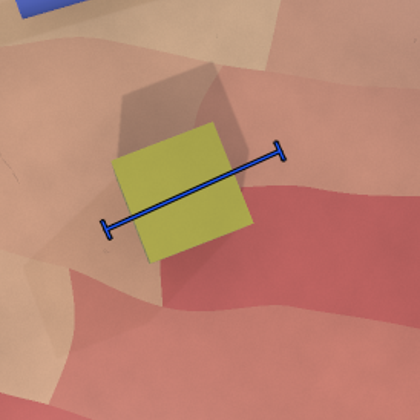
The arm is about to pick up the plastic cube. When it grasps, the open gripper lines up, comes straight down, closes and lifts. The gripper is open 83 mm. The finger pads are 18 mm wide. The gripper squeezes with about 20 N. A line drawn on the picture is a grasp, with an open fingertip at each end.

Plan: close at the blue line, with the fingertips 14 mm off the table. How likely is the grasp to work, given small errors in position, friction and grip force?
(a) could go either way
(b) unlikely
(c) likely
c
